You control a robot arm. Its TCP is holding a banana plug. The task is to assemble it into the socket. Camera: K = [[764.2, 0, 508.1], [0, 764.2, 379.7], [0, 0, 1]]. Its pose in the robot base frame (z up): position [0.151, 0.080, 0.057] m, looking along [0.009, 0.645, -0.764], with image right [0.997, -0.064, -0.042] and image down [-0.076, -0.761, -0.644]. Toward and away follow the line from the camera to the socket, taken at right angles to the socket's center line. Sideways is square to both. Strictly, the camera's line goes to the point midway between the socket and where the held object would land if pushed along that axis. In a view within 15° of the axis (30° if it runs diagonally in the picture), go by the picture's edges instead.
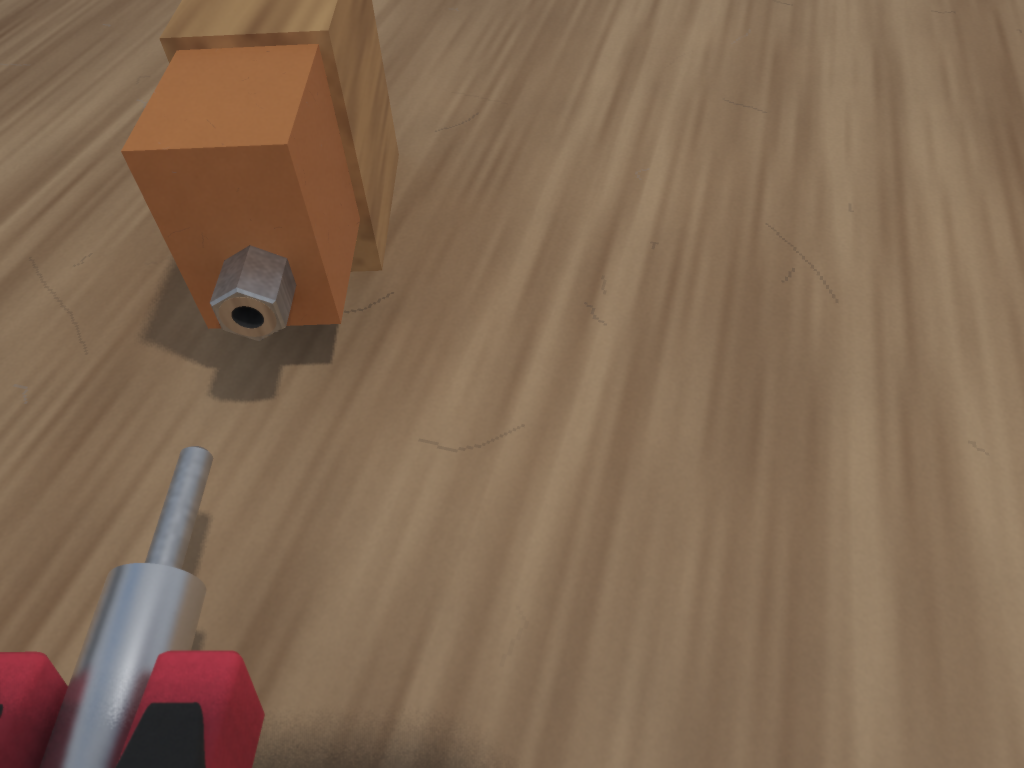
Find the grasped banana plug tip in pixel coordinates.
(198, 452)
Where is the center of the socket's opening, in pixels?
(247, 317)
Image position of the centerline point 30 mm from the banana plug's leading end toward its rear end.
(124, 694)
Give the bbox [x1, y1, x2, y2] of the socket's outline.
[231, 305, 264, 328]
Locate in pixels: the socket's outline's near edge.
(251, 306)
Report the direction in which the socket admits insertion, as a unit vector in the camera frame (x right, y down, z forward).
[-0.01, -0.76, 0.64]
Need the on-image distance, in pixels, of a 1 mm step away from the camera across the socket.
4.7
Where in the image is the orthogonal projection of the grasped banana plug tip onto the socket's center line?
(211, 439)
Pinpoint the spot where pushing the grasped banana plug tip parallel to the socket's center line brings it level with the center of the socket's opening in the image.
(235, 330)
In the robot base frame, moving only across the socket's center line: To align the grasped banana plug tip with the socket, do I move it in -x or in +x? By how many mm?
+x, 2.7 mm
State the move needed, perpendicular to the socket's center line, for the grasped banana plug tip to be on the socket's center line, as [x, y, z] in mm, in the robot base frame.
[2.7, -0.1, 2.6]
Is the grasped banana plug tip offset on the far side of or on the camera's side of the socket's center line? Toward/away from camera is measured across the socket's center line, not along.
far side
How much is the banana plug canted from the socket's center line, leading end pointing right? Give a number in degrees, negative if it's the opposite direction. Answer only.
0.0
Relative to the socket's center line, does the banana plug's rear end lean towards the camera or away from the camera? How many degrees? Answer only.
0.0°
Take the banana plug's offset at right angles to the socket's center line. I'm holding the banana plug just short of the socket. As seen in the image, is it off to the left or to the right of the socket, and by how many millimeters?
To the left, 1.1 mm
